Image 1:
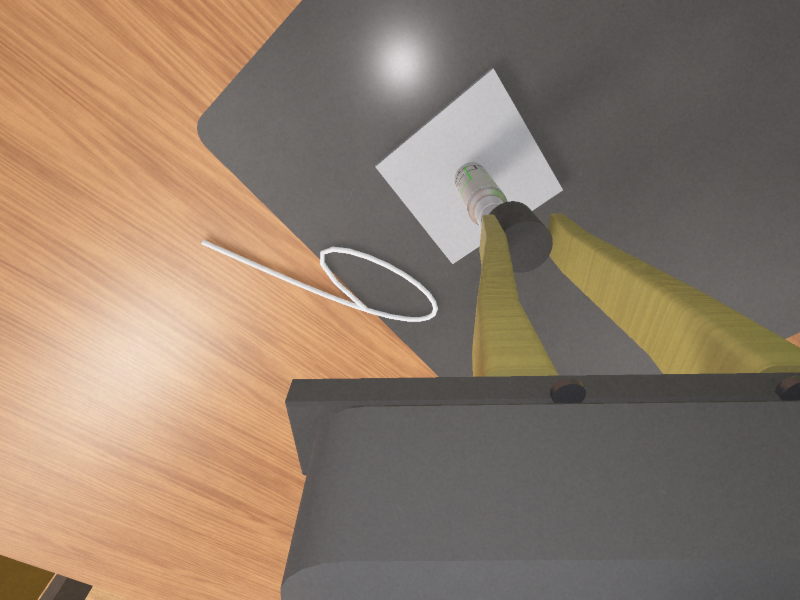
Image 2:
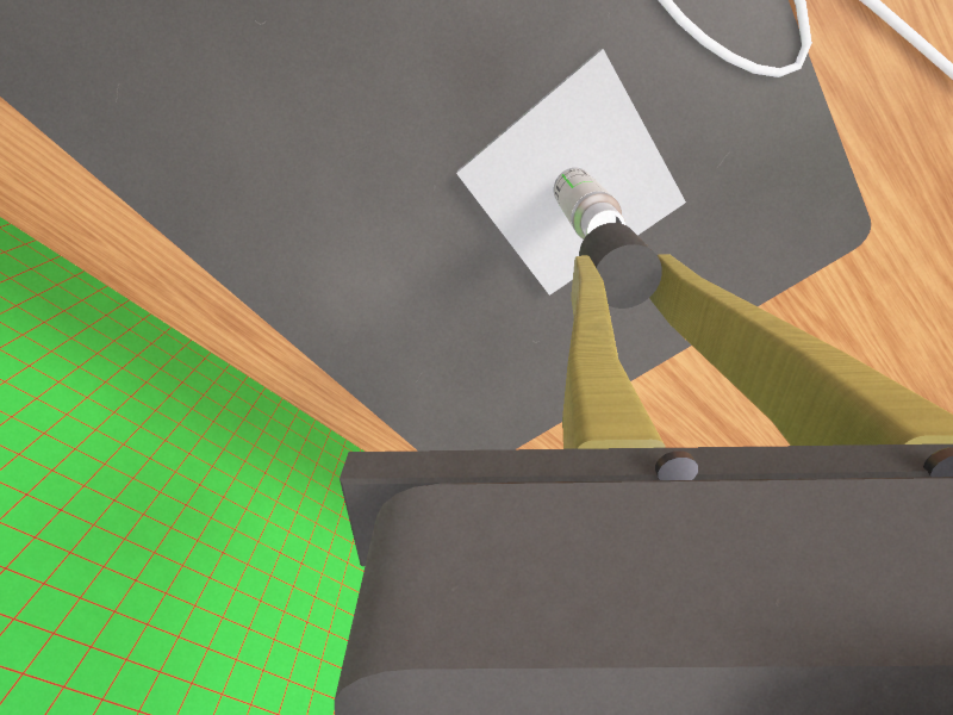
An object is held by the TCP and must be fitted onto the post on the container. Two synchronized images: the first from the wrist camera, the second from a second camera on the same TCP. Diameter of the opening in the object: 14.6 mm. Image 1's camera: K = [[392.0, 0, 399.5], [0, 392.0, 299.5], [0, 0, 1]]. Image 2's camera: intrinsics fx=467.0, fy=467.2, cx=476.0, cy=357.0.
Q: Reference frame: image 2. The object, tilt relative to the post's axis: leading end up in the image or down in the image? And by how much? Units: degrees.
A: 0.0°

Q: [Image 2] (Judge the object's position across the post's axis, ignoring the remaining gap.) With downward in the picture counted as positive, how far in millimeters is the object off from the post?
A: +2.7 mm

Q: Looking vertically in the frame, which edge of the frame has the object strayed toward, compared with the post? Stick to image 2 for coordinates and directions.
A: The bottom edge

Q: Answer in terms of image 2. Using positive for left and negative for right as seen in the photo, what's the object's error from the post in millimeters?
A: +2.5 mm
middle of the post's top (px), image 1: [494, 218]
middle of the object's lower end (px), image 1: [509, 224]
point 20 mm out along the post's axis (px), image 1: [504, 236]
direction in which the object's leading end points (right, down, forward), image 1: [0.00, -0.52, 0.86]
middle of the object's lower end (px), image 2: [608, 251]
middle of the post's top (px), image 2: [606, 229]
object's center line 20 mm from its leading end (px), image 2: [625, 274]
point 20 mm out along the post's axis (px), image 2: [621, 248]
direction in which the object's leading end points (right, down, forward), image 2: [0.00, -0.52, 0.85]
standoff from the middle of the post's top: 15.2 mm
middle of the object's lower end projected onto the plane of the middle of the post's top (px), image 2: [598, 237]
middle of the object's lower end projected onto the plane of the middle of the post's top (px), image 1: [500, 212]
